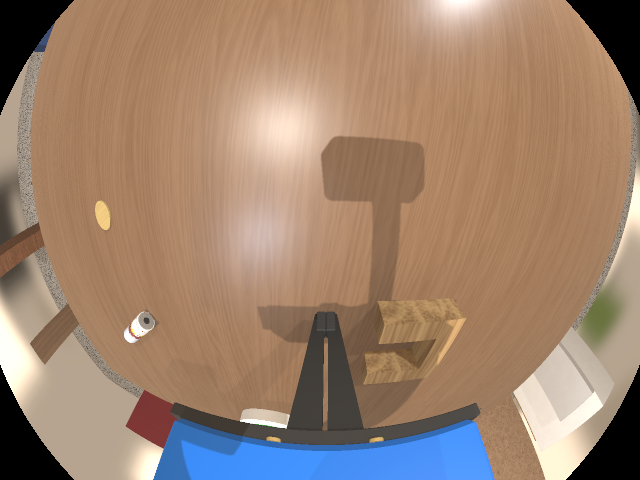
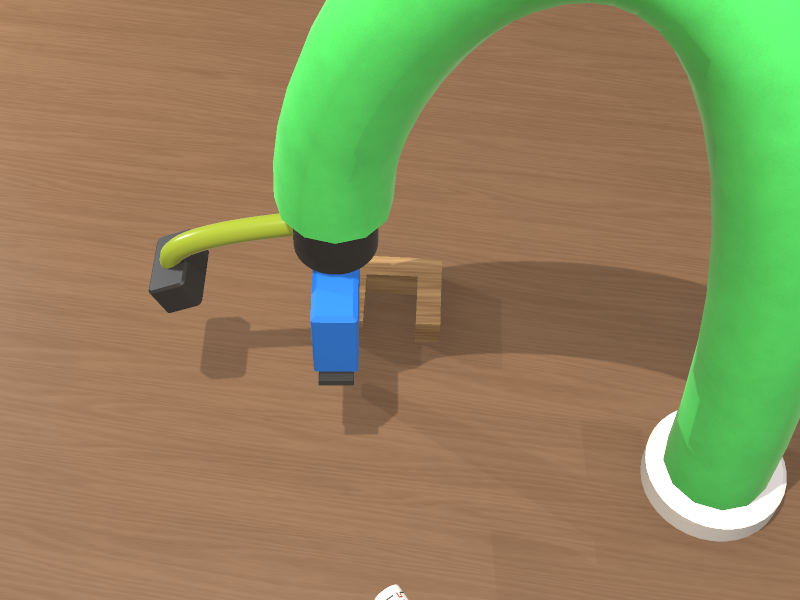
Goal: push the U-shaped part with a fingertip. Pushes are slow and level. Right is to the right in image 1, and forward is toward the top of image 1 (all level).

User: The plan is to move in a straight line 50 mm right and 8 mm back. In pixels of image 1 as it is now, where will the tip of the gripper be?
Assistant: (402, 321)

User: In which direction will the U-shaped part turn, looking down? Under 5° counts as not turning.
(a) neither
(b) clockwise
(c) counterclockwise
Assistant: b
